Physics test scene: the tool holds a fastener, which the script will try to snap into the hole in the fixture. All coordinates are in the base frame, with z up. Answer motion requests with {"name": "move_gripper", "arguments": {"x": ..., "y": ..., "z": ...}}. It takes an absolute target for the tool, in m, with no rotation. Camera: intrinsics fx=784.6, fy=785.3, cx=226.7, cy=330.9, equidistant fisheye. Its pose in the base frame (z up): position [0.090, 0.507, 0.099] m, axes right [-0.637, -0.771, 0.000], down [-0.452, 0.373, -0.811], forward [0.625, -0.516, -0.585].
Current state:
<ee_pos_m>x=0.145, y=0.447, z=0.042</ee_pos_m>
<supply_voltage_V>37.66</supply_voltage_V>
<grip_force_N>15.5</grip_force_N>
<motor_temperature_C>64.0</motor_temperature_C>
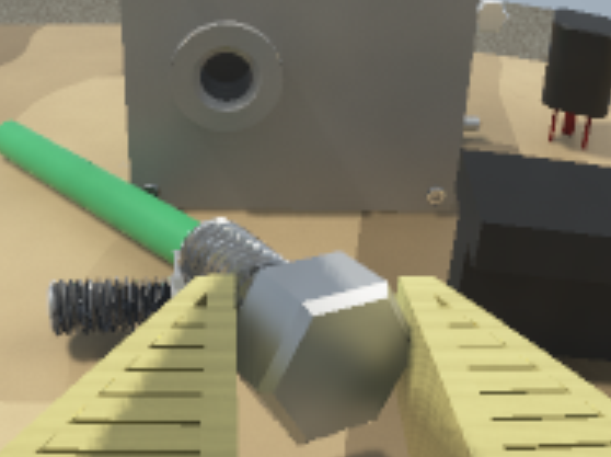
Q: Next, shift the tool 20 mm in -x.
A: {"name": "move_gripper", "arguments": {"x": 0.125, "y": 0.447, "z": 0.042}}
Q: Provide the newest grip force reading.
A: 15.5 N
